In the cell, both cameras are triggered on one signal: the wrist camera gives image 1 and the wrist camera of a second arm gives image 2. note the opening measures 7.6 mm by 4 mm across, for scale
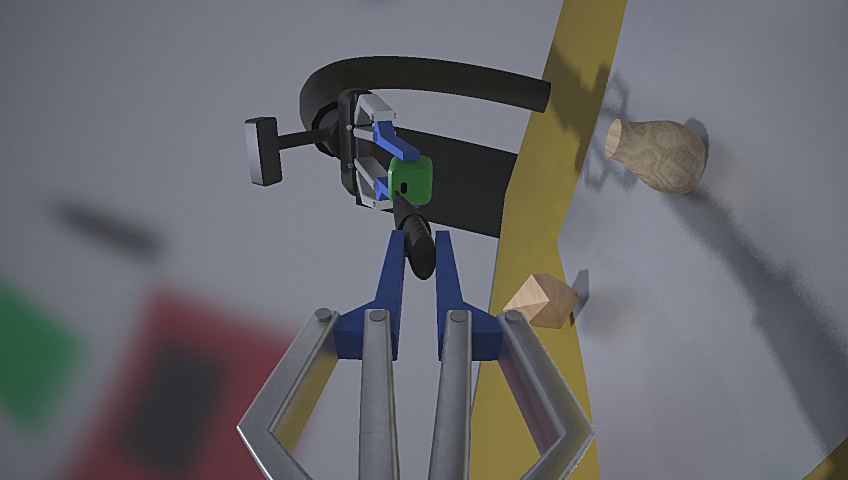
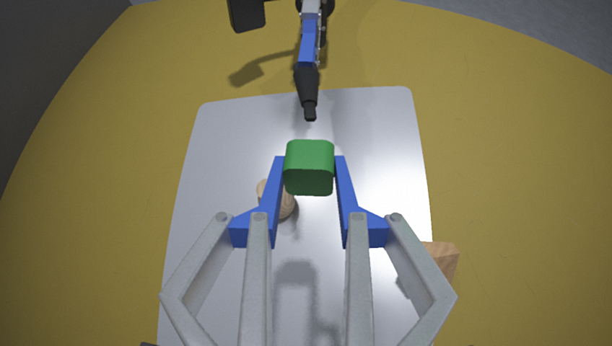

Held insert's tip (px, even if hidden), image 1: (395, 195)
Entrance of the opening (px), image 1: (403, 188)
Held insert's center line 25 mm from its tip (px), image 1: (401, 209)
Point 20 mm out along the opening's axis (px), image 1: (402, 201)
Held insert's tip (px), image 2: (310, 119)
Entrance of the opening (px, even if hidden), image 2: (313, 148)
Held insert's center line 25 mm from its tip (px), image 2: (308, 98)
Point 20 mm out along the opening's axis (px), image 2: (315, 122)
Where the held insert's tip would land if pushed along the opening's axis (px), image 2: (308, 143)
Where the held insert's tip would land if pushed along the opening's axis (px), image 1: (397, 183)
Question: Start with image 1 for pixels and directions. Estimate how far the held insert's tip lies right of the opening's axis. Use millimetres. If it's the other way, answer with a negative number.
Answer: -3.9
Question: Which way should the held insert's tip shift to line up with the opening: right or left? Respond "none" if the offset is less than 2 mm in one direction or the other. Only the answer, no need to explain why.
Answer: Right
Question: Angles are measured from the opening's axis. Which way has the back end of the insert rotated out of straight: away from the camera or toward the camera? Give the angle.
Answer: Toward the camera, 9°
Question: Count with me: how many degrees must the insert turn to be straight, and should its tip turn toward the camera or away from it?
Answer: 9 degrees, toward the camera.
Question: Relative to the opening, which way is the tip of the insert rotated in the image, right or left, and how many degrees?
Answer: Left, 10 degrees
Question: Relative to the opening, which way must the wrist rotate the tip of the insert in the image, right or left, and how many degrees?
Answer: Right, 10 degrees
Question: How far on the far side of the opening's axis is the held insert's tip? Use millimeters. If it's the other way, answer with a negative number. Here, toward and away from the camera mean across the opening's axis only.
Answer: -2.1
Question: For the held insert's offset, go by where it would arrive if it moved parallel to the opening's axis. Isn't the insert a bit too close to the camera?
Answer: Yes
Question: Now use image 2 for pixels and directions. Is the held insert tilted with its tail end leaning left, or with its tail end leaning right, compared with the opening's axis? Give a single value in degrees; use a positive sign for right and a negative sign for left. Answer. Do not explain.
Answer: -6
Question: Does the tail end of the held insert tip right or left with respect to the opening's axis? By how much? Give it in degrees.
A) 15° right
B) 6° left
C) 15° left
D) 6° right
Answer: B
